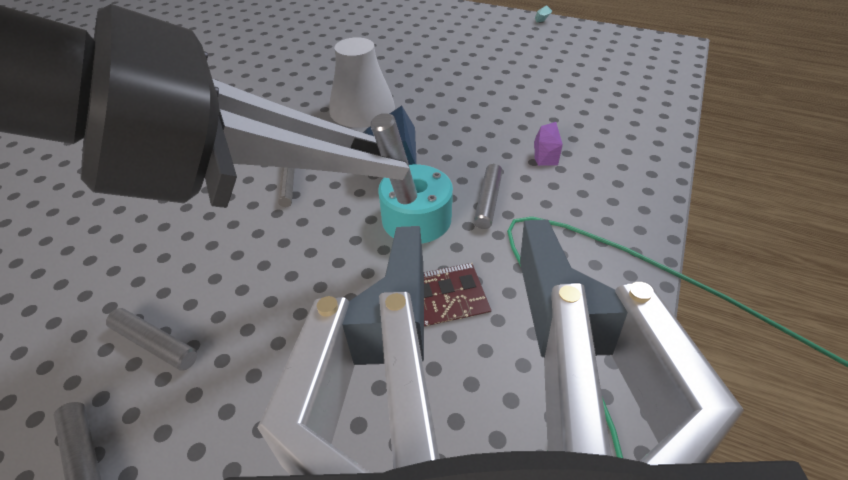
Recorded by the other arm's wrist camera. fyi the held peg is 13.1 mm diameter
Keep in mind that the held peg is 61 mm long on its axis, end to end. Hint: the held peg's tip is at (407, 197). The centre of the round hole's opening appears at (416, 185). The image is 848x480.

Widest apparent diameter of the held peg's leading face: 17 px
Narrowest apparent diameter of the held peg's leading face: 13 px
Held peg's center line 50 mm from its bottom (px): (387, 135)
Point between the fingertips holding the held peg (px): (398, 160)
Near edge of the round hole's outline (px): (417, 192)
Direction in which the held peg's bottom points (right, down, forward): [0.19, 0.58, 0.79]
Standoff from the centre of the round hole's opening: 15.0 mm
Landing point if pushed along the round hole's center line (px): (408, 215)

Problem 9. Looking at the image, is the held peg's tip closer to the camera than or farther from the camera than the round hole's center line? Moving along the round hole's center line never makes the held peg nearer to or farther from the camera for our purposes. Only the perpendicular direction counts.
Closer

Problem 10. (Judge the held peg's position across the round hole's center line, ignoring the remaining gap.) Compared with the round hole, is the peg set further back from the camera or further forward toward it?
Further forward

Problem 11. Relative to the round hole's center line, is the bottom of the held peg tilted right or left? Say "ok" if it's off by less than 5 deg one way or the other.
Right

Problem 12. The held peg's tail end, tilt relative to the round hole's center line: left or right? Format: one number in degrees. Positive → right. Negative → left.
-10

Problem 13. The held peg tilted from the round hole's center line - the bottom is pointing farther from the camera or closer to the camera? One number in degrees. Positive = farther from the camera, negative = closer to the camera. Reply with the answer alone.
6

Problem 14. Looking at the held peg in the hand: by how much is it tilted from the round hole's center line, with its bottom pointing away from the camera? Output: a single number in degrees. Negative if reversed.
6
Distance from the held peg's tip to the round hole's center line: 29.0 mm
